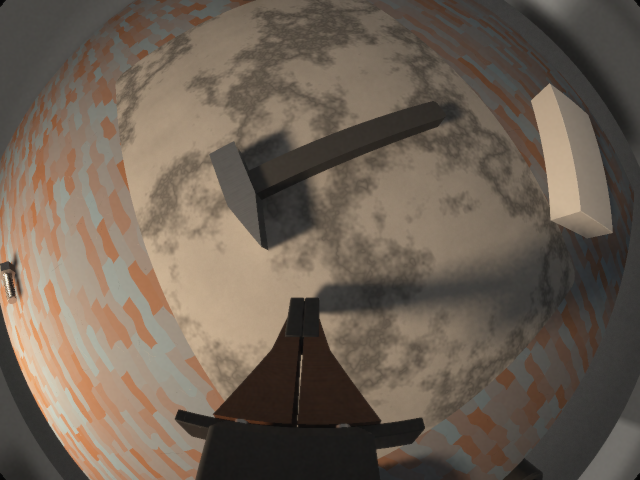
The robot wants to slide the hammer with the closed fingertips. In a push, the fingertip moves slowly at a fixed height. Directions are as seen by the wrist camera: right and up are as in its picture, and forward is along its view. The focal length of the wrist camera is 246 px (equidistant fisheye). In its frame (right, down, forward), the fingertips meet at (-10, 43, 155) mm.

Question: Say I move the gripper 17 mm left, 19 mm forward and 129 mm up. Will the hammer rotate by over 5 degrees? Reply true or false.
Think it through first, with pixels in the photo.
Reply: The push goes from (305, 307) to (285, 128).
In the photo, it goes mostly up.
The center of mass is at (253, 181).
The push's line passes right of the center of mass.
Pushing up, right of the center of mass, turns it counterclockwise.
Answer: true

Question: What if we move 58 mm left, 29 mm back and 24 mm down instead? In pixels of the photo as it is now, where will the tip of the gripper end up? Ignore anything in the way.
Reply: (206, 353)

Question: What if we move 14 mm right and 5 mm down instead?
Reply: (326, 314)

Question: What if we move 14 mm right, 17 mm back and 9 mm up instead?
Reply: (328, 300)
